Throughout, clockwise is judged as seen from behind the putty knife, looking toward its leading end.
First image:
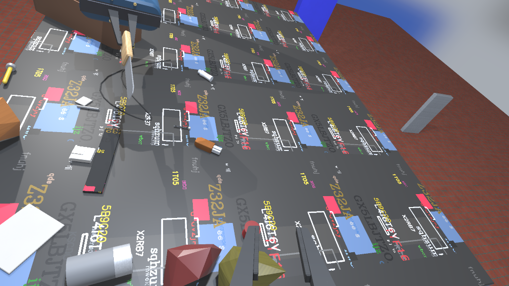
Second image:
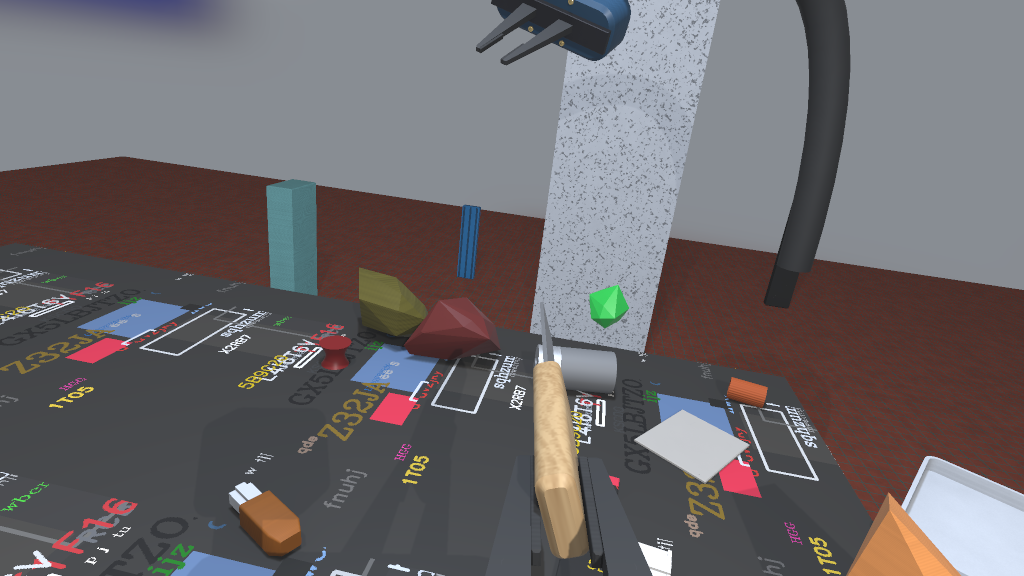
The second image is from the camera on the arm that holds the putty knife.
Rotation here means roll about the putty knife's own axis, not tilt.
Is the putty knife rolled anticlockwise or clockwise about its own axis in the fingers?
anticlockwise
